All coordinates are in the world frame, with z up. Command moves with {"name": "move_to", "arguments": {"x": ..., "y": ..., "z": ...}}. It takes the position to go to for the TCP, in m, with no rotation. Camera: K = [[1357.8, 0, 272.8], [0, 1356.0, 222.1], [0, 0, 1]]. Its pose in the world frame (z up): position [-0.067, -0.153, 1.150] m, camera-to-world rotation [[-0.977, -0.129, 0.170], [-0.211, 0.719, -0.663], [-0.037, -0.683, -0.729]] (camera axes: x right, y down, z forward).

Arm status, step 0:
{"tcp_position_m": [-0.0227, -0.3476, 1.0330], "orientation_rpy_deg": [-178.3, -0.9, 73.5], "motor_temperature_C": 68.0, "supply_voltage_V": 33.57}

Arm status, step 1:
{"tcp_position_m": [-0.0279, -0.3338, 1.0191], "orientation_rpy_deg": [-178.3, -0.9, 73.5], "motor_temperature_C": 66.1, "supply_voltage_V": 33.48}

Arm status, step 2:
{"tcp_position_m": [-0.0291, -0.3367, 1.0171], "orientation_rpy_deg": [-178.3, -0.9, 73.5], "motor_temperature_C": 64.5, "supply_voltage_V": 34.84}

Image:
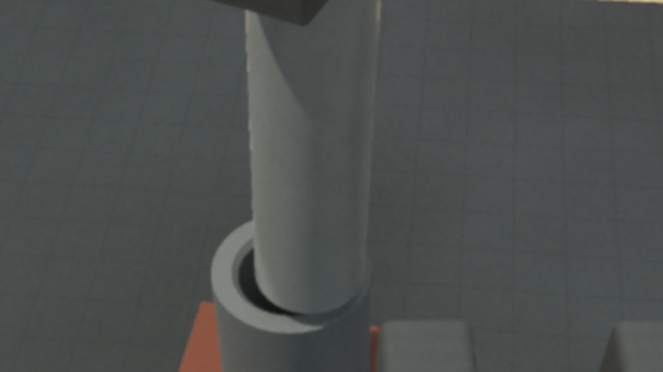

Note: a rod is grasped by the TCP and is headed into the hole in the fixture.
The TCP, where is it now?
[-0.0291, -0.3367, 1.0171]

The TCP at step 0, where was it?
[-0.0227, -0.3476, 1.0330]

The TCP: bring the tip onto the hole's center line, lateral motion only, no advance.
{"name": "move_to", "arguments": {"x": -0.0242, "y": -0.3405, "z": 1.0171}}

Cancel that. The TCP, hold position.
{"name": "move_to", "arguments": {"x": -0.0291, "y": -0.3367, "z": 1.0171}}
